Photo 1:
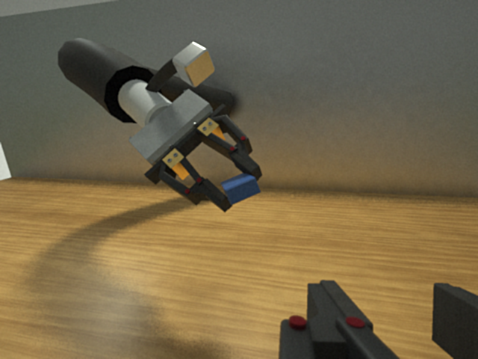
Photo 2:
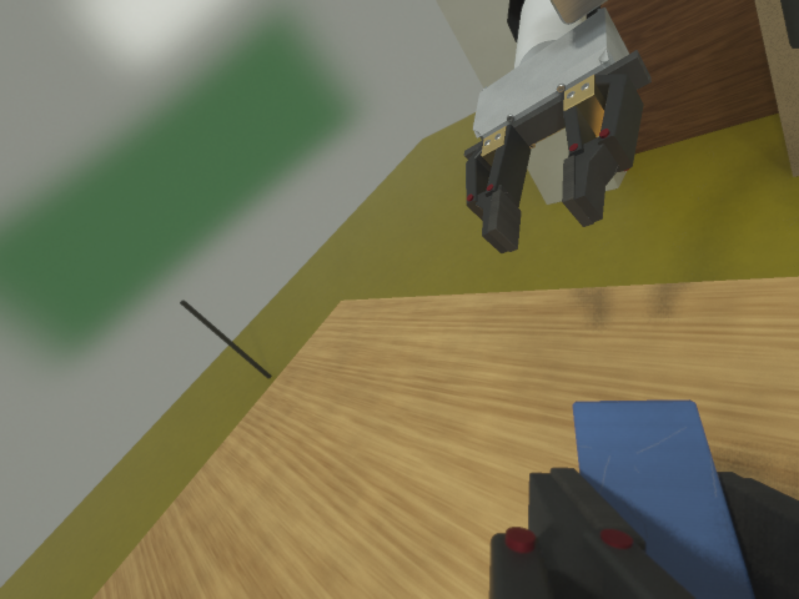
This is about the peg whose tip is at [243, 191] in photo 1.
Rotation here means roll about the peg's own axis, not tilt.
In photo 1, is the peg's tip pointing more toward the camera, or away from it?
toward
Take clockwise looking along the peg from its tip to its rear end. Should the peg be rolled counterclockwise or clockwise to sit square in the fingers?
counterclockwise
